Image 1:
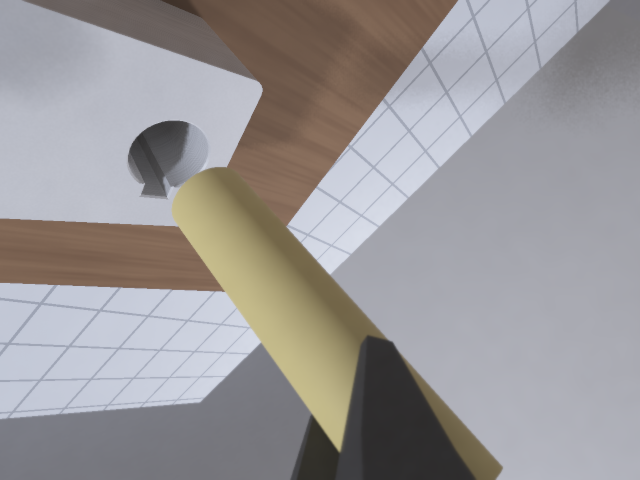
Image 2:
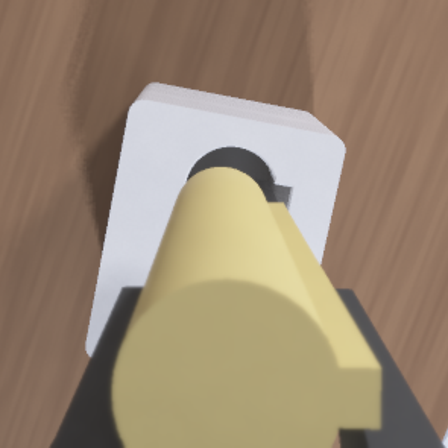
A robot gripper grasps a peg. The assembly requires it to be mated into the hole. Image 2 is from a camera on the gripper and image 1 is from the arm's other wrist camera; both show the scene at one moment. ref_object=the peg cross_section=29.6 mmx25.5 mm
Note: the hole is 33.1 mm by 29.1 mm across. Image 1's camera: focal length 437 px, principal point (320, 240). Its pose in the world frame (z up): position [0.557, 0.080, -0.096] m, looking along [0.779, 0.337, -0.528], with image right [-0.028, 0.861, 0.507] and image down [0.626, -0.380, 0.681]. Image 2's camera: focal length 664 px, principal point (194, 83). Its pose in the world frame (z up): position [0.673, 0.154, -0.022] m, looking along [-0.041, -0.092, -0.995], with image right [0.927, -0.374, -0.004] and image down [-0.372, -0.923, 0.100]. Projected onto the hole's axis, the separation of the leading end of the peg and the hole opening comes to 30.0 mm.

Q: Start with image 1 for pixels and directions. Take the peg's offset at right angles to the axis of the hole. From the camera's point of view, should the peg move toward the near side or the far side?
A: Toward the far side.

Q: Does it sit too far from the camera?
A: No.

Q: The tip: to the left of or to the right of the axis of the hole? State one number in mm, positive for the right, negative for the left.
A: 4.0

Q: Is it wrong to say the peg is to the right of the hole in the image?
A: No

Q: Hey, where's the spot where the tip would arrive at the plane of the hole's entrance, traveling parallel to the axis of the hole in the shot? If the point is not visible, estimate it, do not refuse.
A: (178, 147)

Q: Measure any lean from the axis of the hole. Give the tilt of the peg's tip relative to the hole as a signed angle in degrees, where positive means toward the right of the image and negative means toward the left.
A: -6°

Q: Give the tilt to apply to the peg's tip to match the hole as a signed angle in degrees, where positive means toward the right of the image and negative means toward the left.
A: +6°

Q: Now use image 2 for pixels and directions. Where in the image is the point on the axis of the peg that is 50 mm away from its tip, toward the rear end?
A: (222, 261)

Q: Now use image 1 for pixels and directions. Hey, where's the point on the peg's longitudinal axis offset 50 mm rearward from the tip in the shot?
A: (298, 311)

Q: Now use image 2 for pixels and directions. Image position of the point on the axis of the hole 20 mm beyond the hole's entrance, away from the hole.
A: (234, 210)

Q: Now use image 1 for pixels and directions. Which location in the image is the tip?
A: (209, 199)

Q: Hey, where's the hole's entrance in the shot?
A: (170, 156)

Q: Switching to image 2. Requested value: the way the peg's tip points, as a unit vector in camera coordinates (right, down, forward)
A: [0.03, 0.01, 1.00]

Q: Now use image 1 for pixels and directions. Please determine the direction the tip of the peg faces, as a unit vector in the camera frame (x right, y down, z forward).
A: [-0.60, -0.64, 0.48]

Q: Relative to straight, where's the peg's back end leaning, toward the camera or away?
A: It's leaning away from the camera.

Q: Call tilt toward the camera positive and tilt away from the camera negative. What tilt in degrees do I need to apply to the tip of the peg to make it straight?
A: -2°

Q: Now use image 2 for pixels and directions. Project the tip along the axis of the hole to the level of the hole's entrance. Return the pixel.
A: (217, 185)

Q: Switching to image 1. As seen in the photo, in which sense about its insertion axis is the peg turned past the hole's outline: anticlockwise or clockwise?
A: anticlockwise

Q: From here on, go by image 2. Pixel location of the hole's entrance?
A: (230, 192)

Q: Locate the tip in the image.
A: (221, 213)

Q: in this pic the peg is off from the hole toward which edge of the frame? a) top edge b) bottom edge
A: a

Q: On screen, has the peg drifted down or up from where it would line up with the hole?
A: Up
